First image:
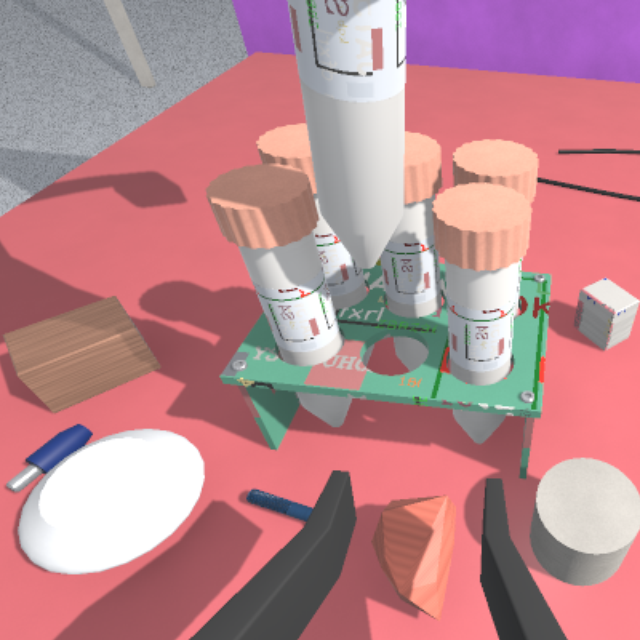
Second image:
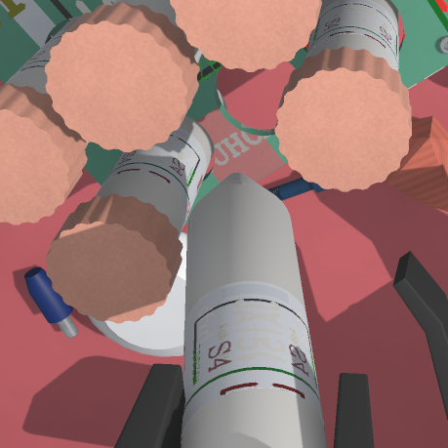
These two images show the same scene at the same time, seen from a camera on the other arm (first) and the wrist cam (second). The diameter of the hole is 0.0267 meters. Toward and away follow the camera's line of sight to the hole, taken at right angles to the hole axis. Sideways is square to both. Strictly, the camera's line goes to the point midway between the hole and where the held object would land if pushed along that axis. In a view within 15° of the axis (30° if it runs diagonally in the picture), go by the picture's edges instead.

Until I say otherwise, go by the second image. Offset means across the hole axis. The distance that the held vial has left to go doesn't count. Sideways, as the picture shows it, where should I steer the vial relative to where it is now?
Further left

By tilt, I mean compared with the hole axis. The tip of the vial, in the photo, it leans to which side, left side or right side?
left

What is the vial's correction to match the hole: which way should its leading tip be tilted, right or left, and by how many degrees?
Right, 11 degrees

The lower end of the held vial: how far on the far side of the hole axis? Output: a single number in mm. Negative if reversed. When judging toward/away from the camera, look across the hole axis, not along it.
5
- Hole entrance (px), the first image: [394, 351]
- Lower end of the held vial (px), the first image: [366, 262]
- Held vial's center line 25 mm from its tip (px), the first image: [361, 196]
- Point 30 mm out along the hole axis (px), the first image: [384, 289]
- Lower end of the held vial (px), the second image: [237, 182]
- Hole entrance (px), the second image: [260, 94]
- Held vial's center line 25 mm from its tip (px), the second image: [240, 237]
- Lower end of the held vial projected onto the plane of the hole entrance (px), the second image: [261, 111]
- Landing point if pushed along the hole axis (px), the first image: [384, 358]

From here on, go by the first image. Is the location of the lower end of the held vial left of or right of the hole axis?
Left

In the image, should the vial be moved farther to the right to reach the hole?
Yes

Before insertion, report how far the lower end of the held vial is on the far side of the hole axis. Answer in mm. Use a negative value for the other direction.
-3

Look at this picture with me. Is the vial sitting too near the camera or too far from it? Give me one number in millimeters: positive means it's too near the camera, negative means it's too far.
+3 mm
